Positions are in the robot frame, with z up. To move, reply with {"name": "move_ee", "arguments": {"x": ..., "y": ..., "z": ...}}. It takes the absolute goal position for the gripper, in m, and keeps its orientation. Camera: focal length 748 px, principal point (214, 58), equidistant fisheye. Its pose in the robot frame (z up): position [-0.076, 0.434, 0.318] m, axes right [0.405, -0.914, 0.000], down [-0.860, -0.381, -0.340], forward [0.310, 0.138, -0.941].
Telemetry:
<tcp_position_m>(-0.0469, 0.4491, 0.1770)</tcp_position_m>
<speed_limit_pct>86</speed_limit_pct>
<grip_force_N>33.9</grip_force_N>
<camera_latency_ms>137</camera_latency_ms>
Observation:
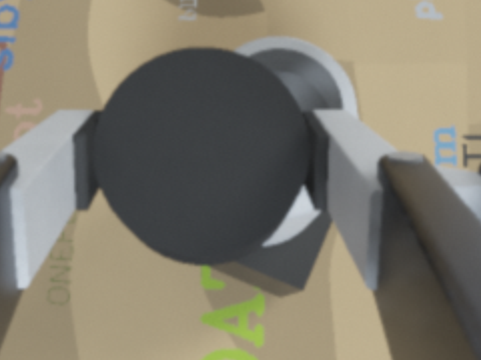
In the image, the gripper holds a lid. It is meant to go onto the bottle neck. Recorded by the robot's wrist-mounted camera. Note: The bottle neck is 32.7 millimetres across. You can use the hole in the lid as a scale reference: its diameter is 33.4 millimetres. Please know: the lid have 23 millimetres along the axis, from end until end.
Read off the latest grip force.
33.9 N

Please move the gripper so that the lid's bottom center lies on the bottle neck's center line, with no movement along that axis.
{"name": "move_ee", "arguments": {"x": -0.0273, "y": 0.4402, "z": 0.1770}}
